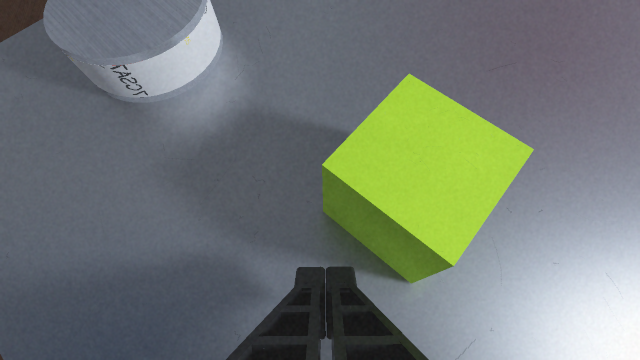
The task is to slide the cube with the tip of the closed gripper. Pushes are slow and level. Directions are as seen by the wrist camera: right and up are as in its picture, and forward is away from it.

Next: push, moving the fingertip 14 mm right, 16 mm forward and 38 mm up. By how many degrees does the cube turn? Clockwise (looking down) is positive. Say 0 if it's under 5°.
27

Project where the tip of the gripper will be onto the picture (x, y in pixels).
(357, 184)

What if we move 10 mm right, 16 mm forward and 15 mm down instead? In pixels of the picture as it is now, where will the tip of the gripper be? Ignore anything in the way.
(347, 312)

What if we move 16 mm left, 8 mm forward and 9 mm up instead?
(285, 260)

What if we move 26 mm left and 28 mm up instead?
(256, 212)
